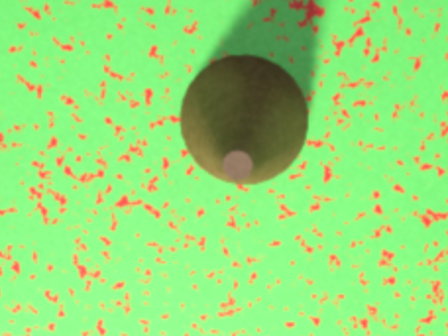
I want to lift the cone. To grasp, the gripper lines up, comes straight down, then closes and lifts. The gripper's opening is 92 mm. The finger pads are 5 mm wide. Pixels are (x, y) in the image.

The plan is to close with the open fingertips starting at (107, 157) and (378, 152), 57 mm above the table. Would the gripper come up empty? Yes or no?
No
